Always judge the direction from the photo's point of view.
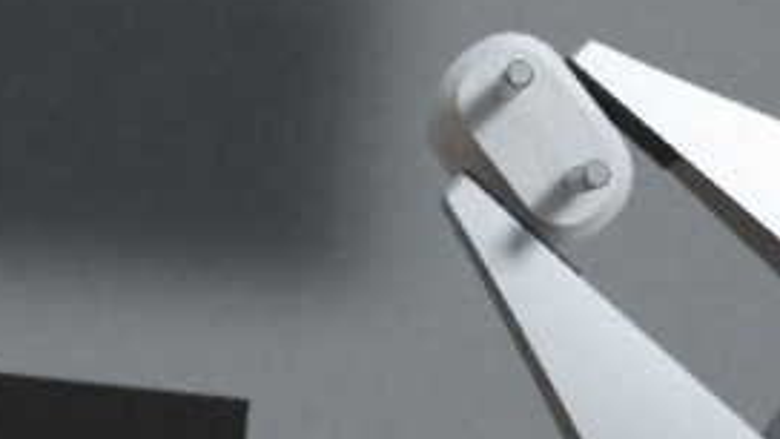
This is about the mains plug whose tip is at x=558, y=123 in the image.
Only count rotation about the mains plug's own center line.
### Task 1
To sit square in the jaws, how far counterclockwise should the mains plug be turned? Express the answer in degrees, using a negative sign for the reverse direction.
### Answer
9

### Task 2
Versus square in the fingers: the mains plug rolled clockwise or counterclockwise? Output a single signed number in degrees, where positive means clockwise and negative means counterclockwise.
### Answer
9
